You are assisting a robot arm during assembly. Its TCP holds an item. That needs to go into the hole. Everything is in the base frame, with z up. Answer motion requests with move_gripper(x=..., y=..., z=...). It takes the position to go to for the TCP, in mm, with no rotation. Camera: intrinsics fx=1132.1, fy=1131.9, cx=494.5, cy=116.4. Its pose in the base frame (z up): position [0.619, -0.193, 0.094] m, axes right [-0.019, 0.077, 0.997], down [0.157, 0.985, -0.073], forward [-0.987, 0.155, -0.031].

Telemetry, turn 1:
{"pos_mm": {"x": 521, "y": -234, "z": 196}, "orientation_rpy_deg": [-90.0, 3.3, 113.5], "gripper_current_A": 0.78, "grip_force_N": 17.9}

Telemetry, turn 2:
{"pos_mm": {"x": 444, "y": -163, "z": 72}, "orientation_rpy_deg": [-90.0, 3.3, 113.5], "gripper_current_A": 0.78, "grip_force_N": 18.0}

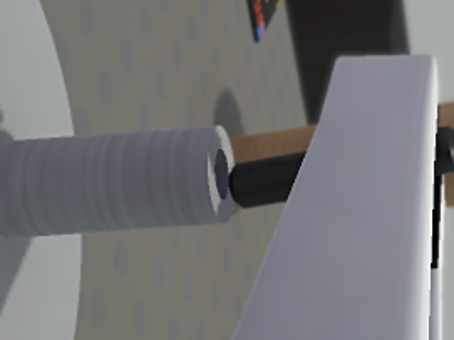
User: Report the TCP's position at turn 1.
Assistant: {"x": 521, "y": -234, "z": 196}
